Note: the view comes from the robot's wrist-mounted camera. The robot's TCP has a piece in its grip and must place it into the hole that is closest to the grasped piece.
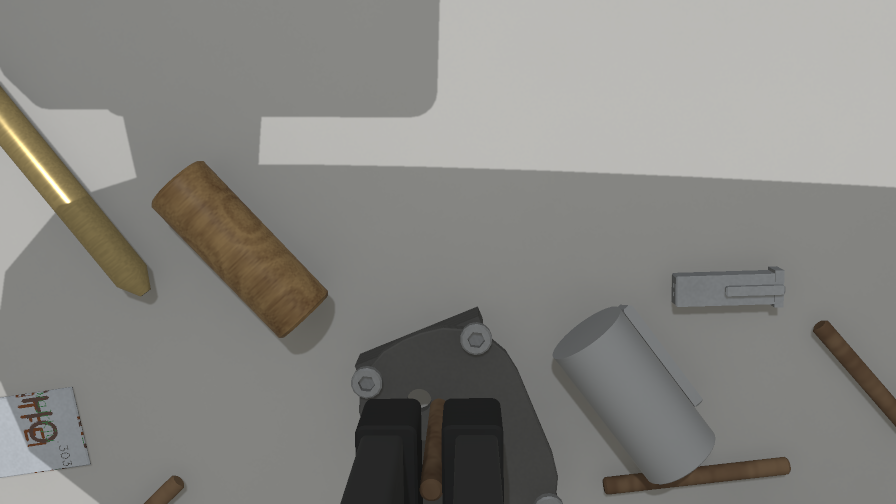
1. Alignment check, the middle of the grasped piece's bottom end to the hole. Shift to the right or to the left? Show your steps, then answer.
Tip at (439, 406), hole at (419, 400)
Gap along the axis ≈ 0.2 mm
Pushed straight in, it lands at (439, 406)
Its miss has a component of 20.7 px to the right
Scale that way ≈ 4.51 px/mm
Offset = 20.7 / 4.51 = 4.6 mm
Answer: Left
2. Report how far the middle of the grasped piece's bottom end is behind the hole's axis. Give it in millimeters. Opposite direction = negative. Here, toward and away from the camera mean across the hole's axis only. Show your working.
Tip at (439, 406), hole at (419, 400)
Gap along the axis ≈ 0.2 mm
Pushed straight in, it lands at (439, 406)
Its miss has a component of 3.2 px away from the viewer
Scale that way ≈ 4.32 px/mm
Offset = 3.2 / 4.32 = 0.7 mm
Answer: 0.7
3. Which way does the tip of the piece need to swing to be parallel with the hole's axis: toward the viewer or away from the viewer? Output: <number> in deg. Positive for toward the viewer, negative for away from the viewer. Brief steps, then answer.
Tip at (439, 406)
30 mm back along its center line: (434, 460)
If it were straight, that would be at (434, 460)
The difference has a component of 0.0 px away from the viewer
At about 5.04 px/mm, that's 0.0 / 5.04 = 0.0 mm
Its back end leans asin(0.0 / 30) = 0° that way
Answer: 0
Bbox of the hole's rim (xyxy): [407, 388, 431, 412]
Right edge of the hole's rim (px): (431, 402)
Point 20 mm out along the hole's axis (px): (413, 433)
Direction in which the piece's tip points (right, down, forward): [0.02, -0.16, 0.99]
